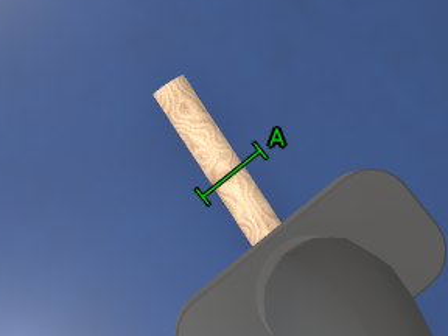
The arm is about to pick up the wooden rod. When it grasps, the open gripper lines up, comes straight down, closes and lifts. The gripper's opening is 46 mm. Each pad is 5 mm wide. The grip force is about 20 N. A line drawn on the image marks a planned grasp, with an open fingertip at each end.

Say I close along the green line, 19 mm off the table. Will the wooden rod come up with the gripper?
No.
